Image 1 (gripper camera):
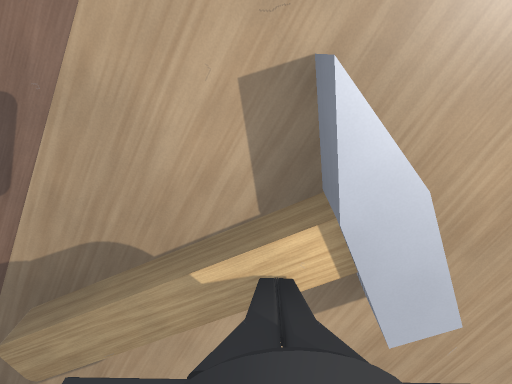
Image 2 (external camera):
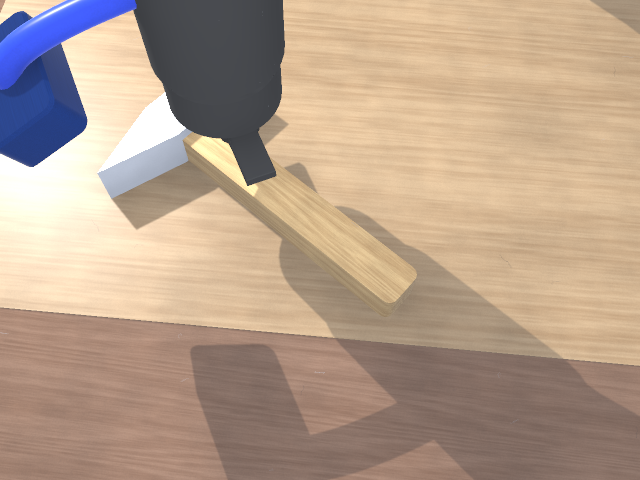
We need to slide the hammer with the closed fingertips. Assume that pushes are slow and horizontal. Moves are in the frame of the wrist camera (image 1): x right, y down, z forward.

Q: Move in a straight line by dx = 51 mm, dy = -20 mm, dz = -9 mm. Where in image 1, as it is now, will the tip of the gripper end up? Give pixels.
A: [410, 237]

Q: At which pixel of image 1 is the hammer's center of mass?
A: [360, 236]

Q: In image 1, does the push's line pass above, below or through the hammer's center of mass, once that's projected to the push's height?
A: Through it

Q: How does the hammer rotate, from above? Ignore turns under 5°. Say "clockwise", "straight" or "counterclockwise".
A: straight

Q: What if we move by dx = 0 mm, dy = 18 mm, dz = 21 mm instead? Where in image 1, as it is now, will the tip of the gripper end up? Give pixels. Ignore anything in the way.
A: [273, 306]

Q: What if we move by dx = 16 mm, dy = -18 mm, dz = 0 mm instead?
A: [314, 237]
